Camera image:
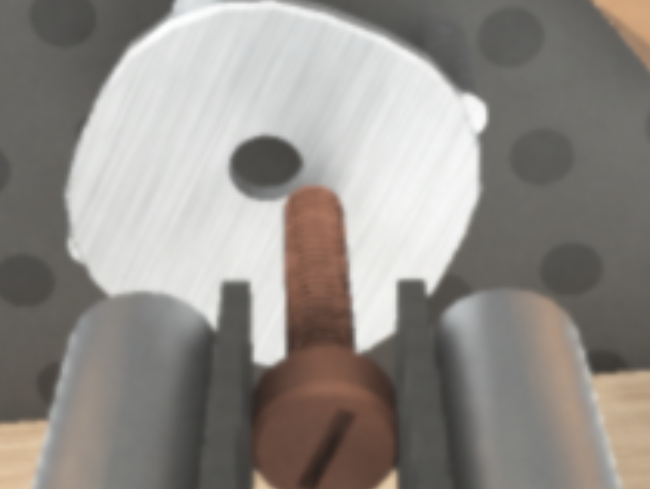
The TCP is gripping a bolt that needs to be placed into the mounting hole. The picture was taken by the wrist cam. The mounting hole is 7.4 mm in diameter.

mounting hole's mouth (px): (266, 168)
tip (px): (313, 210)
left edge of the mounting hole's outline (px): (228, 167)
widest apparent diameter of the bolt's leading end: 60 px
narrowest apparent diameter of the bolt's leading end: 51 px
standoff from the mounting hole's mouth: 1.9 mm
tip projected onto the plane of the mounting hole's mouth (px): (313, 198)
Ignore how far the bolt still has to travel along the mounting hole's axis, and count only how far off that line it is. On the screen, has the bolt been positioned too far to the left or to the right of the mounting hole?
It has been positioned too far to the right.
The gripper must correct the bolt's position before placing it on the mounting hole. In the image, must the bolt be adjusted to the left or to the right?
To the left
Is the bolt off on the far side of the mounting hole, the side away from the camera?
Yes
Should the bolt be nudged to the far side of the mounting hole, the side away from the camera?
No
